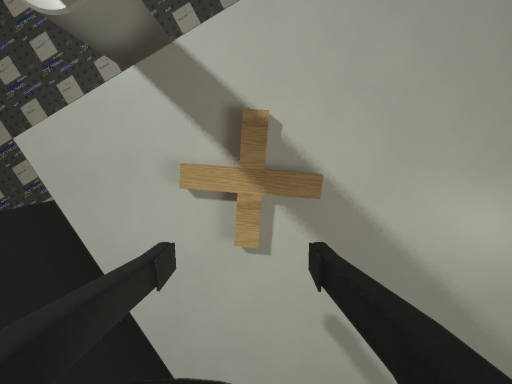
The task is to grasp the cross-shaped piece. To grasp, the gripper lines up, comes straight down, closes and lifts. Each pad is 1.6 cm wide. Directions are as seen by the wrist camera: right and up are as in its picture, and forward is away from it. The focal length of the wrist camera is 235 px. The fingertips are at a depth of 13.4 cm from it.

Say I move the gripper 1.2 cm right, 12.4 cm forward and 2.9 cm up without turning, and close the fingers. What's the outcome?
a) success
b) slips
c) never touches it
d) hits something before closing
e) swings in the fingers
d

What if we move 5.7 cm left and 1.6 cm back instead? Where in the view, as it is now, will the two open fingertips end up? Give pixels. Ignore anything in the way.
(52, 263) and (202, 264)

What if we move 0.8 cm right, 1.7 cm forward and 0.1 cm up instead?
(196, 246) and (314, 246)
